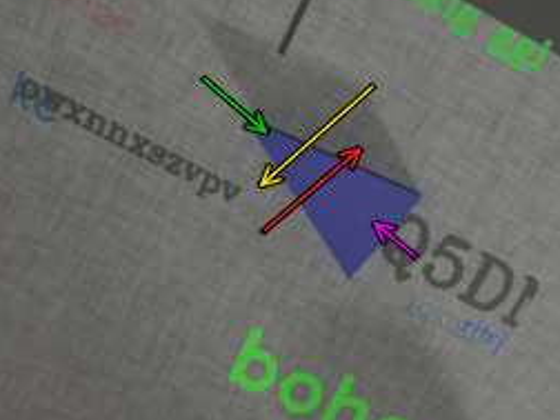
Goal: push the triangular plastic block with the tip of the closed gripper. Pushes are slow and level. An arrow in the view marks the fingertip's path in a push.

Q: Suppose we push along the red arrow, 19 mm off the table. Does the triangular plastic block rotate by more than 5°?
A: Yes.
